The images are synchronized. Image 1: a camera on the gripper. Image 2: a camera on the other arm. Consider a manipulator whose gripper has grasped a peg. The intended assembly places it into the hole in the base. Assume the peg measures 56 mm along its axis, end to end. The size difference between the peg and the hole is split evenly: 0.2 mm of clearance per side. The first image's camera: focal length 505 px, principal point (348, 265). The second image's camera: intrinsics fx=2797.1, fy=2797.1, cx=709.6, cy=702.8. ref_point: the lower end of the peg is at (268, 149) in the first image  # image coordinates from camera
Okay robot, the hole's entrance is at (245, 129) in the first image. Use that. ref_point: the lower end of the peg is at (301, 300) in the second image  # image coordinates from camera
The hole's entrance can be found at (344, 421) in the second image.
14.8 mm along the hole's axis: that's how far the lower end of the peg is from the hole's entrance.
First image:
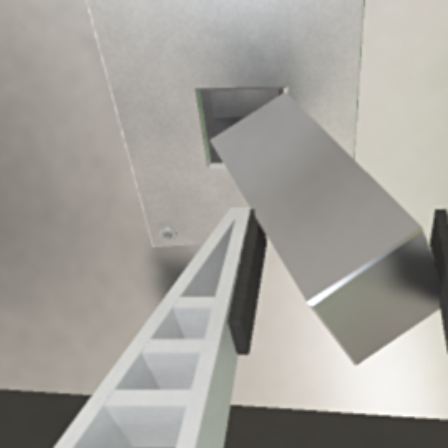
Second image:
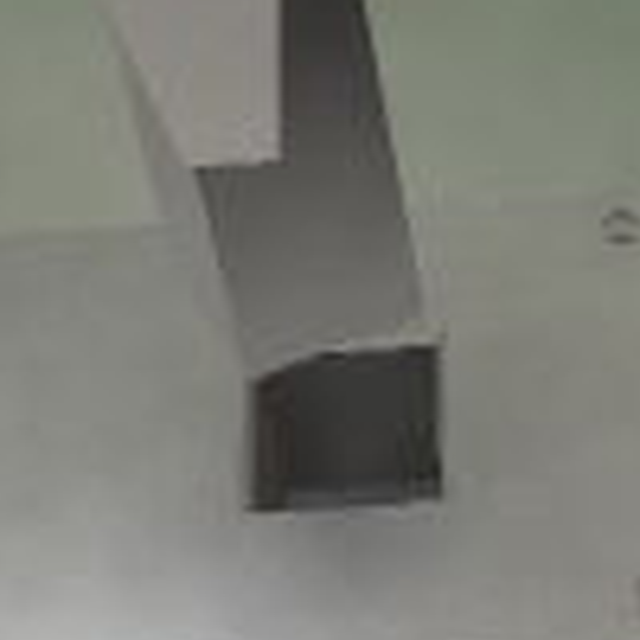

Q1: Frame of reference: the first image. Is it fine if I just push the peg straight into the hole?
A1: No. Tilt the peg's back end 16° left and 3° away from the camera, pivoting on its leading end. Twist it 25° clockwise, as seen from its back end. Shift the peg 5.0 mm left and 2.5 mm away from the camera. Then guide it straight in.

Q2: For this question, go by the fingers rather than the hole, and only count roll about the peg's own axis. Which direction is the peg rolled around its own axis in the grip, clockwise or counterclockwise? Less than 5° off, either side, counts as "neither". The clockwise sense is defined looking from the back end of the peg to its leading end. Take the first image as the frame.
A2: counterclockwise
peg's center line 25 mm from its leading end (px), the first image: (309, 203)
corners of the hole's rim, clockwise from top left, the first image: (199, 92), (283, 90), (286, 162), (210, 165)
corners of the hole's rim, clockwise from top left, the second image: (251, 352), (434, 339), (440, 493), (251, 507)
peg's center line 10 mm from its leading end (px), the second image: (282, 219)
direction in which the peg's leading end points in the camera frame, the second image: [0.08, 0.70, 0.71]
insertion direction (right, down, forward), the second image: [0.01, 0.48, 0.88]
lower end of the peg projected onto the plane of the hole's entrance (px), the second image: (320, 384)
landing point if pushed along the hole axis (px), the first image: (265, 119)

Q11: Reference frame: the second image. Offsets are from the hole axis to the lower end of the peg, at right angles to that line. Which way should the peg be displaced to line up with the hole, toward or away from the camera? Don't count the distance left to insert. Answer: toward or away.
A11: toward

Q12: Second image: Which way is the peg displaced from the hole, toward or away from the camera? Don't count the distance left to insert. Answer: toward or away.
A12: away
